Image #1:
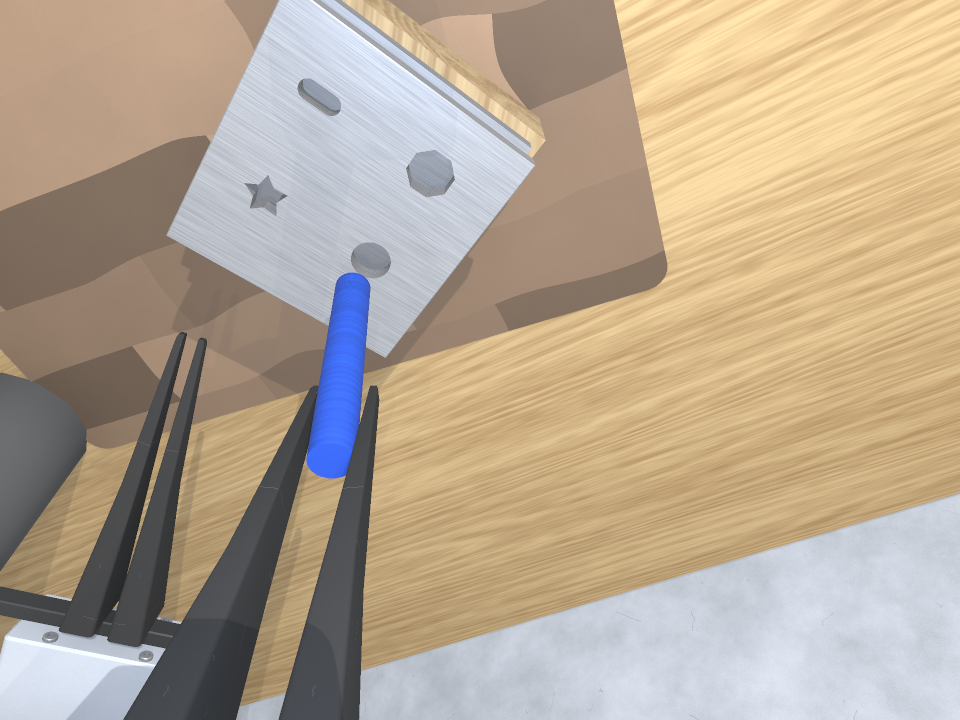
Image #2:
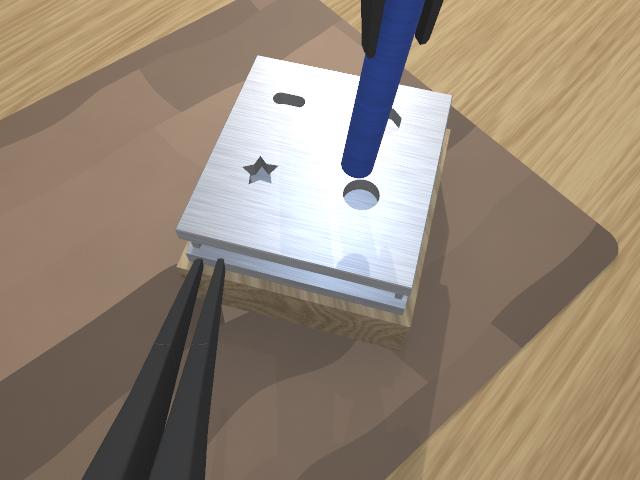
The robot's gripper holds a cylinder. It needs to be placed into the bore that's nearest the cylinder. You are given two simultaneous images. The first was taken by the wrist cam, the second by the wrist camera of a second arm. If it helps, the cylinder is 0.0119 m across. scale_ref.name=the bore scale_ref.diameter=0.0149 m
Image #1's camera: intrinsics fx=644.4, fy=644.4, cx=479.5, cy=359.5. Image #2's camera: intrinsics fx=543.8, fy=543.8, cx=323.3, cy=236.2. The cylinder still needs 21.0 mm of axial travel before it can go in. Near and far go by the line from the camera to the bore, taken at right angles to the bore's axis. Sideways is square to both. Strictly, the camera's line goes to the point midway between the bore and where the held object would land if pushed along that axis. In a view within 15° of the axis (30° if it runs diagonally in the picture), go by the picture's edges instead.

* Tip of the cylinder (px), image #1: (353, 287)
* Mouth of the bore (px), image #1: (370, 260)
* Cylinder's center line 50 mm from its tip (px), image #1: (342, 375)
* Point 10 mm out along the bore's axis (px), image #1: (367, 273)
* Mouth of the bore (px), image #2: (361, 194)
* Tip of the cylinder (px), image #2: (357, 165)
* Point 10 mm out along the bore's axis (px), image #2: (363, 180)
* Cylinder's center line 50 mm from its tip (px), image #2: (385, 59)
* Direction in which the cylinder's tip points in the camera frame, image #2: [-0.11, 0.49, 0.86]
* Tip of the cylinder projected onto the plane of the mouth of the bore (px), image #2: (353, 196)
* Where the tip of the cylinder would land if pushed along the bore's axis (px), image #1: (362, 260)
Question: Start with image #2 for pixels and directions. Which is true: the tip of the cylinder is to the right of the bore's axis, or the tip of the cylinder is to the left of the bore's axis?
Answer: Left
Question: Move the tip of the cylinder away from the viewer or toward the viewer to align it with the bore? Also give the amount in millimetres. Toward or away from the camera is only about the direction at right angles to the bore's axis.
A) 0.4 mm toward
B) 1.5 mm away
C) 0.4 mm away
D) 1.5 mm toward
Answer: B
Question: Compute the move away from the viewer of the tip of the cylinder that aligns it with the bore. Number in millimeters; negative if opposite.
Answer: 1.5
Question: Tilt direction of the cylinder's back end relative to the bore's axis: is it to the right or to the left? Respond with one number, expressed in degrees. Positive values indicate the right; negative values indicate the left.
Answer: 5
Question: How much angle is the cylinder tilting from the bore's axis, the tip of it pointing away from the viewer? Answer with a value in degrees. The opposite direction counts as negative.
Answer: -1
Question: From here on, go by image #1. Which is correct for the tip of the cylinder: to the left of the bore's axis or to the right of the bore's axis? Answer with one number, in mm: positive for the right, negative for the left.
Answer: -3.1
